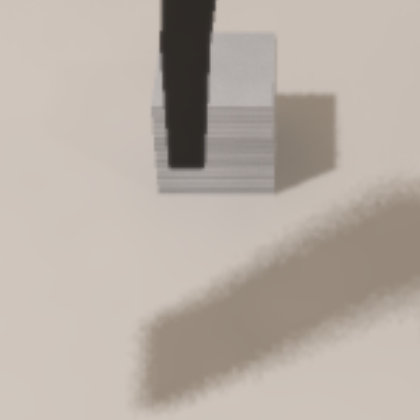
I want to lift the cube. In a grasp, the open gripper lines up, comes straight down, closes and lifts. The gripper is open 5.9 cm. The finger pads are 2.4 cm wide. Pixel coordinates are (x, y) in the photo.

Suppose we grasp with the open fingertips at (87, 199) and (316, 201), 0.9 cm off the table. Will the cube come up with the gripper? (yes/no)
no
